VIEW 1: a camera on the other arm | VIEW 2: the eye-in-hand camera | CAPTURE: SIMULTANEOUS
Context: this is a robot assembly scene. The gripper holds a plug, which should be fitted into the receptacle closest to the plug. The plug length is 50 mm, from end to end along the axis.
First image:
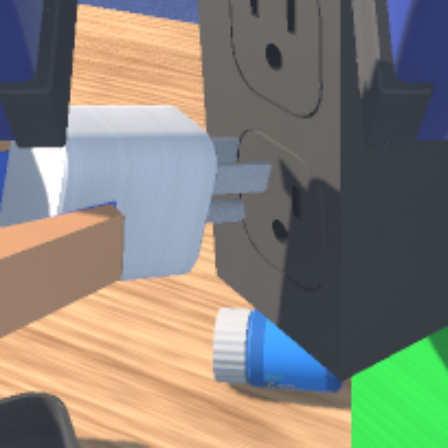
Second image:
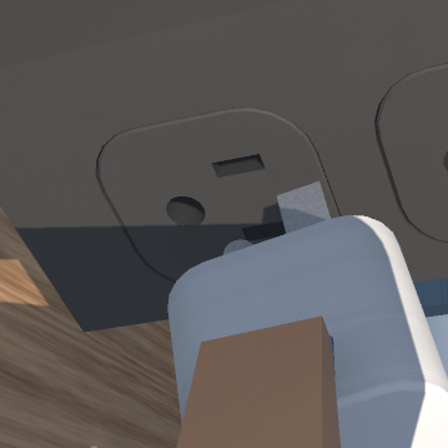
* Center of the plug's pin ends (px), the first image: (246, 185)
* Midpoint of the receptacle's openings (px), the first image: (279, 209)
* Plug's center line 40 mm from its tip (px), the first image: (76, 193)
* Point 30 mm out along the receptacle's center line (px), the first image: (164, 257)
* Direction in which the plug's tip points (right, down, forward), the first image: [0.84, 0.01, 0.54]
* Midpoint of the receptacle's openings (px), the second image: (221, 205)
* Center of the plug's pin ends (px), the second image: (277, 238)
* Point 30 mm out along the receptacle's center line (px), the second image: (188, 353)
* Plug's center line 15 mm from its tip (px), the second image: (293, 302)
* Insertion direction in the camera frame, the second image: [0.10, -0.81, 0.58]
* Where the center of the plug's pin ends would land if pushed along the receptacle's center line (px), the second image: (284, 197)
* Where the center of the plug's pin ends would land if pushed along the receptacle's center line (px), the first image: (279, 172)
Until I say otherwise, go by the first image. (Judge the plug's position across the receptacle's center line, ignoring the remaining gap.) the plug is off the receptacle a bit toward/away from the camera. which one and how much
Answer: toward, 6.5 mm
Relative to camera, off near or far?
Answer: Near
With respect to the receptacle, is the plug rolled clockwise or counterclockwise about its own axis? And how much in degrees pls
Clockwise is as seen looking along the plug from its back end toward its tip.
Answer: Clockwise, 2°
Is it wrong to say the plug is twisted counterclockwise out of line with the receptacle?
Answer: Yes
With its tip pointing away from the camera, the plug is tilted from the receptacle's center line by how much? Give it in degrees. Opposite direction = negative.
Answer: 8
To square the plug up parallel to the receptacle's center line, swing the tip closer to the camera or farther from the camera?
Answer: Closer
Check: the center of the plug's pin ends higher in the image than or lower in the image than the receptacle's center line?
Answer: Higher
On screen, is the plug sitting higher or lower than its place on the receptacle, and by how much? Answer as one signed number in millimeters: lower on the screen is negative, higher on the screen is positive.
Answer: +7.6 mm
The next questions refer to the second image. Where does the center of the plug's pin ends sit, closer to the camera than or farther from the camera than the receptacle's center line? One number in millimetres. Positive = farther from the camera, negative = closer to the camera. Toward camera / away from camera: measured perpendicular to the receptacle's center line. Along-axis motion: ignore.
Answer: -4.1
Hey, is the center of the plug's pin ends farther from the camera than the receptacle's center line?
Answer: No
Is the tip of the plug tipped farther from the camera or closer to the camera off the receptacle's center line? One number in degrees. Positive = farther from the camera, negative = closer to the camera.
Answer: 11
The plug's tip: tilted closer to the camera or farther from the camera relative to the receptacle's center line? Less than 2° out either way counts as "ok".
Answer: Farther
